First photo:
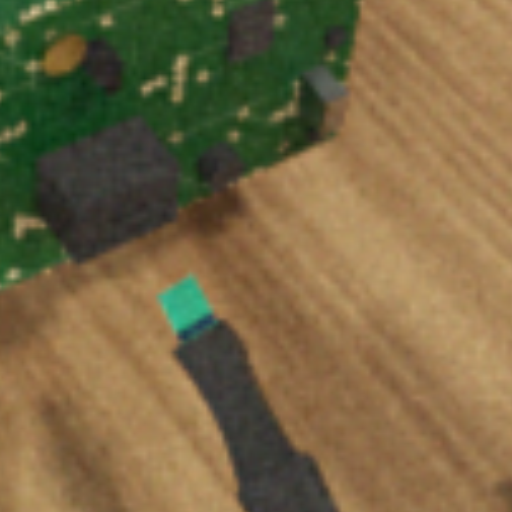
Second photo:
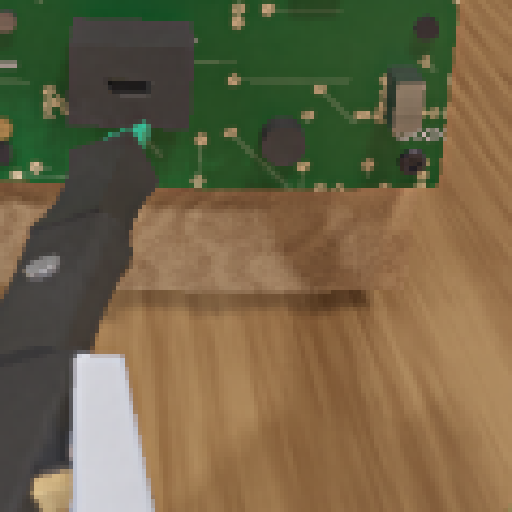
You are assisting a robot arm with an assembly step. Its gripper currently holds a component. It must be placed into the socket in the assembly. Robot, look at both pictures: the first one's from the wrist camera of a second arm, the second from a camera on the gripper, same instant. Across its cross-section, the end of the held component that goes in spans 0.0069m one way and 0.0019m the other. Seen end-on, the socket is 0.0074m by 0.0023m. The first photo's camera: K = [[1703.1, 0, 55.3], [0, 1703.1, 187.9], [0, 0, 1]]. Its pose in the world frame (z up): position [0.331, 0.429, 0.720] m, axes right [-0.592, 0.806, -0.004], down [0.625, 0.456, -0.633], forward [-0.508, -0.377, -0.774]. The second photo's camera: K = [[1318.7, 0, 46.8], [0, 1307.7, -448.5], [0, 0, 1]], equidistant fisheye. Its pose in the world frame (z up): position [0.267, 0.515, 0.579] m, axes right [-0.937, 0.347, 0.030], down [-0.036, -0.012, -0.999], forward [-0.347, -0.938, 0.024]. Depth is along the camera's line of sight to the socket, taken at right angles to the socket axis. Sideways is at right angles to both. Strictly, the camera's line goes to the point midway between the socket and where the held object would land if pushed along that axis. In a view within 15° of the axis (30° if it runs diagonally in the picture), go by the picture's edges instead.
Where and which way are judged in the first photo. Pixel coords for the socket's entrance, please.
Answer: (128,216)
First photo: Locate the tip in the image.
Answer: (176,286)
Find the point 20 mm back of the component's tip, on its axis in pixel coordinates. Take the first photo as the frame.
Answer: (227,385)
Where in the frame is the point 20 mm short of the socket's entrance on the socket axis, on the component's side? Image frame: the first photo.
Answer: (193,302)
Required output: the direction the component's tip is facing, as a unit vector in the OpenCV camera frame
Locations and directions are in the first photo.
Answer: [-0.35, -0.72, 0.59]
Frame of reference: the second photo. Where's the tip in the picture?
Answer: (129,134)
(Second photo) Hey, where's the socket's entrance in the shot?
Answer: (129,87)
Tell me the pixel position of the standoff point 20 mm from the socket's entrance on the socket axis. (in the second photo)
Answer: (129,137)
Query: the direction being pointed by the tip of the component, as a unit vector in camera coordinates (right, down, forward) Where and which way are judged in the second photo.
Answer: [0.22, 0.03, 0.97]
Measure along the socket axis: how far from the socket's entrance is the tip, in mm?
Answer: 15 mm
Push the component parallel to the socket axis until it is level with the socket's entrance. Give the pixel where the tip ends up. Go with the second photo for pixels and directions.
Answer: (129,96)
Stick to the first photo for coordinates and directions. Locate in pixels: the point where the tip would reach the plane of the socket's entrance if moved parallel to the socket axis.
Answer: (128,222)
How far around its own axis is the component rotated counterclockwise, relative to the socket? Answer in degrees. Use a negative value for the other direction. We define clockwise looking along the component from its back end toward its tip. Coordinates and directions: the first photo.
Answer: 27
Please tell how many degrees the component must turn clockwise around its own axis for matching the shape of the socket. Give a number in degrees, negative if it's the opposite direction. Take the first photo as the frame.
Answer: 27
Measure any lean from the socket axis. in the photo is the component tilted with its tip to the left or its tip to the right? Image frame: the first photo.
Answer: right
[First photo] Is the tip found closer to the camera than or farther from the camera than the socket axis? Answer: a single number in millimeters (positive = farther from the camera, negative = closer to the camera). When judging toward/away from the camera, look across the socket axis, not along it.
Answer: 1
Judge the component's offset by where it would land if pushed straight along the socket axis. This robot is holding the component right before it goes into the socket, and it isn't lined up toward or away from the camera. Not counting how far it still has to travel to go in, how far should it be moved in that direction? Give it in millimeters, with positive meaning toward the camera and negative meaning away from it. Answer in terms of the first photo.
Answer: +1 mm
